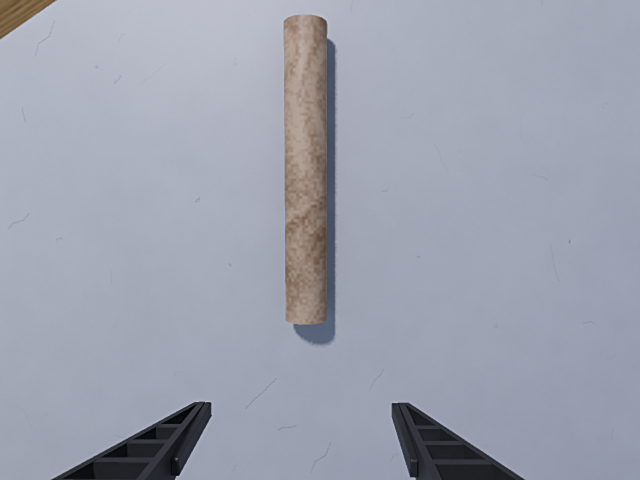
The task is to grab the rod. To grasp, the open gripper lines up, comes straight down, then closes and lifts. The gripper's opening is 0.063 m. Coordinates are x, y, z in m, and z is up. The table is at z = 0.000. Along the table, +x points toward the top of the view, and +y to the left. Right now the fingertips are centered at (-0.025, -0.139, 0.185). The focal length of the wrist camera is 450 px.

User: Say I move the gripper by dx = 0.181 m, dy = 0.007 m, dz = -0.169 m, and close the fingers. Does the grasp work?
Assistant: Yes.

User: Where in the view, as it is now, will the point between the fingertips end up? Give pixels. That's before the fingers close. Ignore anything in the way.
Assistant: (304, 46)

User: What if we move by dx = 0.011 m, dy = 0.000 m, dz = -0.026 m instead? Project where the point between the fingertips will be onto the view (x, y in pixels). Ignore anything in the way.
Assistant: (304, 353)

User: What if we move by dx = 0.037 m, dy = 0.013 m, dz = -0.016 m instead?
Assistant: (269, 296)

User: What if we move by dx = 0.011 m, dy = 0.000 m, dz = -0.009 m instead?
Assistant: (302, 368)

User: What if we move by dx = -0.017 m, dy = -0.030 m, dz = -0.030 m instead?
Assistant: (377, 416)

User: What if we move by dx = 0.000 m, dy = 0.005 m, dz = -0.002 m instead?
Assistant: (286, 407)

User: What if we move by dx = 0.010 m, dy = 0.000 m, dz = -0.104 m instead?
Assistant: (311, 312)

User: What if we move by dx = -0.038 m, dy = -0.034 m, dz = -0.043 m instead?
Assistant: (383, 448)
